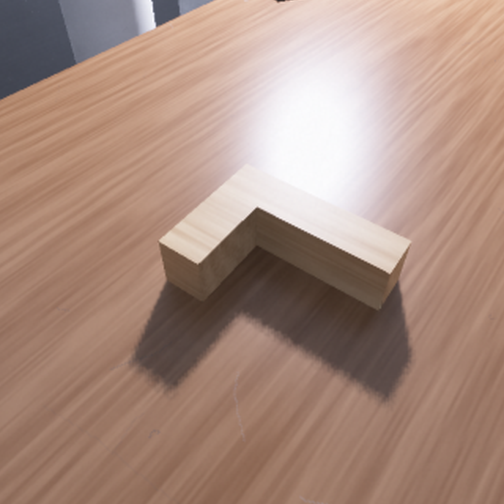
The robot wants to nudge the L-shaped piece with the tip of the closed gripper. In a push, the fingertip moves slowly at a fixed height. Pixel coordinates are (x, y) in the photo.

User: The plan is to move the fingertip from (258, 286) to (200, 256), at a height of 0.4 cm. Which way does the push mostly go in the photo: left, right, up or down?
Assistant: left

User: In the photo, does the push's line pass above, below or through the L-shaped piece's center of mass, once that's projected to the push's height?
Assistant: Below it

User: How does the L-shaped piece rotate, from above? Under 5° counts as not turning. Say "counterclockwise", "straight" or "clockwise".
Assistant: clockwise
